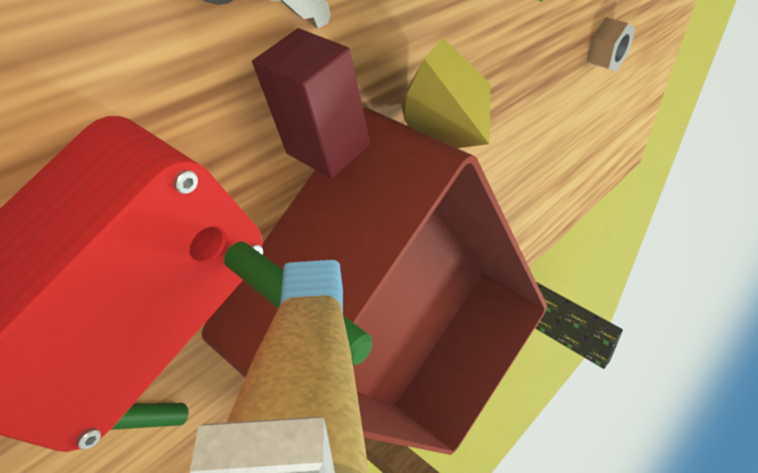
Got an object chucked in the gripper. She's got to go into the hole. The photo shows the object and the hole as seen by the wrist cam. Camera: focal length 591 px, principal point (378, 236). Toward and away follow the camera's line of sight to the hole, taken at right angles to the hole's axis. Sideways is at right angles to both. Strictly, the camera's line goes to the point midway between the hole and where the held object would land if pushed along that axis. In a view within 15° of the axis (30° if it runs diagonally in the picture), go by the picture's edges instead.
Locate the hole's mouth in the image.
(208, 245)
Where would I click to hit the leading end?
(234, 253)
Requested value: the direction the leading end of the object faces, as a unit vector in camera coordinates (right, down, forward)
[-0.72, -0.44, 0.54]
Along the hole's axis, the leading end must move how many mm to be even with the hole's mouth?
2.0 mm
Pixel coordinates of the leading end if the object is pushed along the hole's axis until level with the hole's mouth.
(229, 249)
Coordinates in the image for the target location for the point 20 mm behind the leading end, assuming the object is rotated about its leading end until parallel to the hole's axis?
(287, 292)
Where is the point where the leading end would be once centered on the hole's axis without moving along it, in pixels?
(212, 249)
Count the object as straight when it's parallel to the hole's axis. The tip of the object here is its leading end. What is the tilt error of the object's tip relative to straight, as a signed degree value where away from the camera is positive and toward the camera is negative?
+2°
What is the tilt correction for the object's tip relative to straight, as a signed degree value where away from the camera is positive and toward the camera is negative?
-2°
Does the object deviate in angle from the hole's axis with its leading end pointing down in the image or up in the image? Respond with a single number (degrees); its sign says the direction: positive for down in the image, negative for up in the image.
-1
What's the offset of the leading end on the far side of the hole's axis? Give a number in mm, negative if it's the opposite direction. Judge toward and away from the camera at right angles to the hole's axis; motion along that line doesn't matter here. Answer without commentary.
6.9
